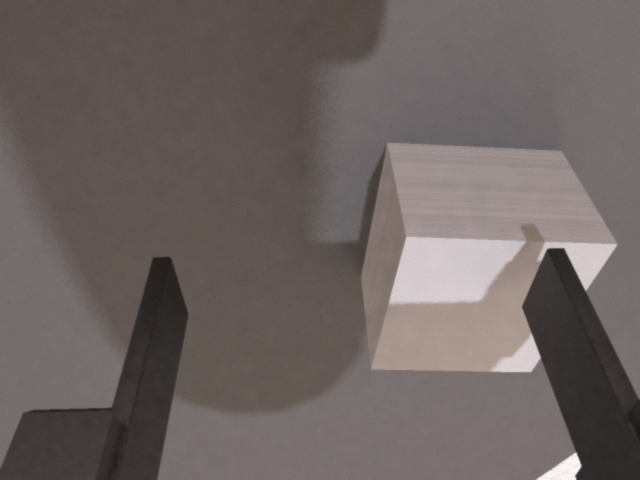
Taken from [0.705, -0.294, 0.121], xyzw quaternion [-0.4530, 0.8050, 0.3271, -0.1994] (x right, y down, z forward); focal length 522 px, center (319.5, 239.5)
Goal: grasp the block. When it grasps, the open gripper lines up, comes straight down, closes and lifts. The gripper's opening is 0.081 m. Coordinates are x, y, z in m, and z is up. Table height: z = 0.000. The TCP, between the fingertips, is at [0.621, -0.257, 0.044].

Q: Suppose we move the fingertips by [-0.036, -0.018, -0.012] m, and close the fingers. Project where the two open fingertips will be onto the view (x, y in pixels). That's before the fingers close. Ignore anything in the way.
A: [325, 302] and [616, 295]

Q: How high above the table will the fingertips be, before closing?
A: 0.032 m

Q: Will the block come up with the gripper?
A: Yes.

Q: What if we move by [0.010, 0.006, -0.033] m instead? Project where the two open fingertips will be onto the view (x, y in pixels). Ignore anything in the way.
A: [160, 178] and [463, 172]

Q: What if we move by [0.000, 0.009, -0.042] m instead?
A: [180, 187] and [457, 181]

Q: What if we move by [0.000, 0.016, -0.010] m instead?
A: [138, 279] and [458, 272]

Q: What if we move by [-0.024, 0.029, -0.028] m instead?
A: [176, 293] and [432, 287]
